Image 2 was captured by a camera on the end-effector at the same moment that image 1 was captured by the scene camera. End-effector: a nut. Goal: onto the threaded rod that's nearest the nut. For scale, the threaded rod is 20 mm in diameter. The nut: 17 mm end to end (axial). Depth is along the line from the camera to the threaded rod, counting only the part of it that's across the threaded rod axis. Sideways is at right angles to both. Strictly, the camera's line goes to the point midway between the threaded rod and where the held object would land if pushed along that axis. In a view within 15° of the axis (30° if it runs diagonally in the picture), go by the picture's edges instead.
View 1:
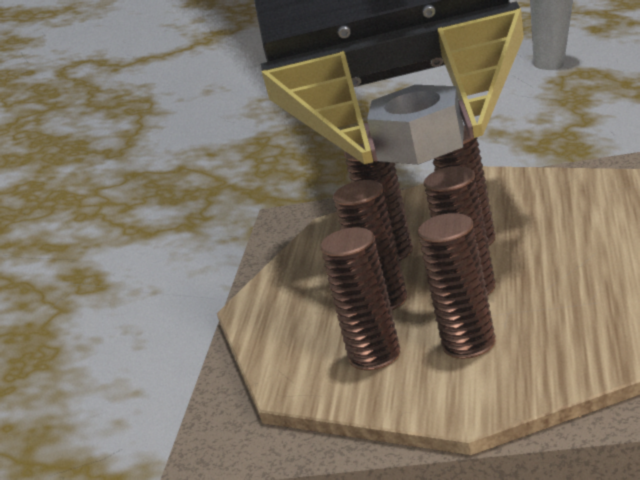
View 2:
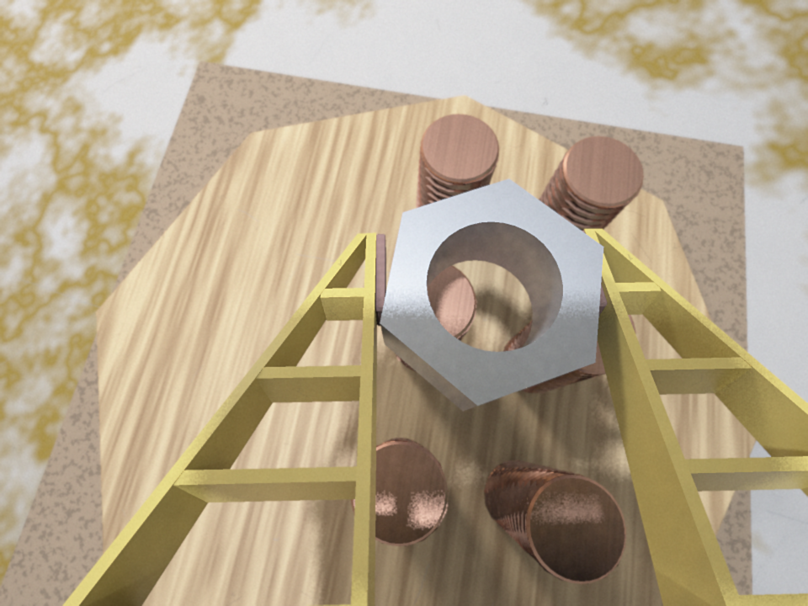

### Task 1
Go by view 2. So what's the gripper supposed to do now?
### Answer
Move the nut 9.2 mm to the left and 2.7 mm away from the viewer. Then guide it straight on.
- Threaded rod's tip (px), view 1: (448, 176)
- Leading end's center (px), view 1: (420, 144)
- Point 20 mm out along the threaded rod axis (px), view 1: (439, 127)
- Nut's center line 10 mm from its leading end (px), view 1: (415, 120)
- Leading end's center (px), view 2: (477, 312)
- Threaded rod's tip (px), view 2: (432, 300)
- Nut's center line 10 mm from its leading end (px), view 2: (486, 297)
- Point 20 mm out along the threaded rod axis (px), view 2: (439, 269)
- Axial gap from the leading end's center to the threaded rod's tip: 12.7 mm
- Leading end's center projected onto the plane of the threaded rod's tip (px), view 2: (468, 327)
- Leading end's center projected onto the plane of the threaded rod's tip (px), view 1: (427, 175)
